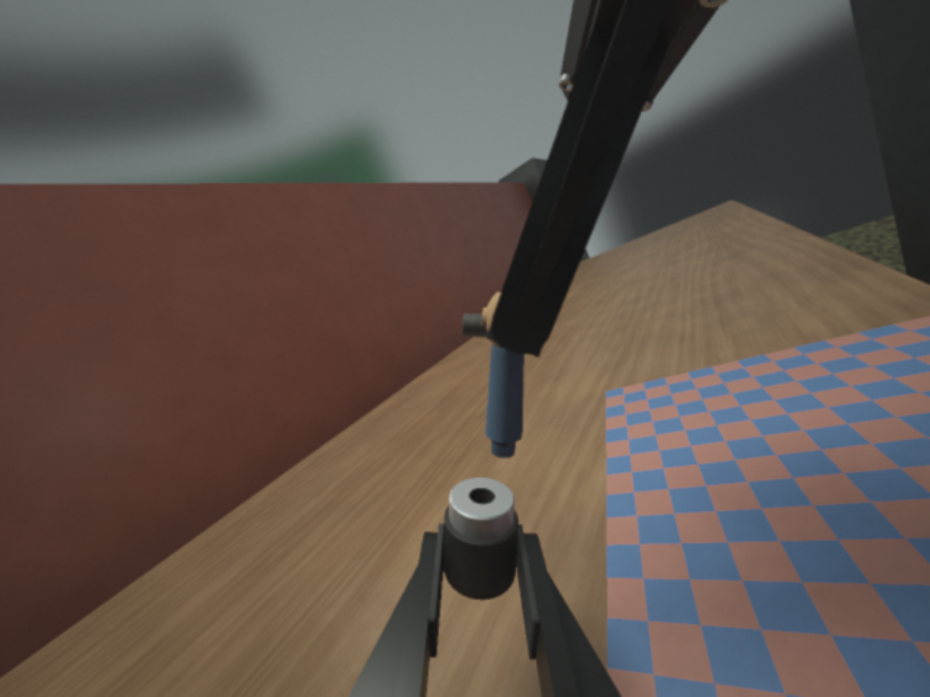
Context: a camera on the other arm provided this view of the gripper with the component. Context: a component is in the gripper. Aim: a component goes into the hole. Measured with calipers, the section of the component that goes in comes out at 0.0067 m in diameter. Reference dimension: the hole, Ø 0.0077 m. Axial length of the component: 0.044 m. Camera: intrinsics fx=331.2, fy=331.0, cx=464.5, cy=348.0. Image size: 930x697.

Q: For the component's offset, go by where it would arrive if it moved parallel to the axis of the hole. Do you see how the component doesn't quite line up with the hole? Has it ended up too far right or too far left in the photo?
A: It's ended up too far right.
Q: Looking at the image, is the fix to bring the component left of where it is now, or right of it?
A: The fix is to bring it left.
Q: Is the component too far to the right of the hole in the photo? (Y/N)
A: Y
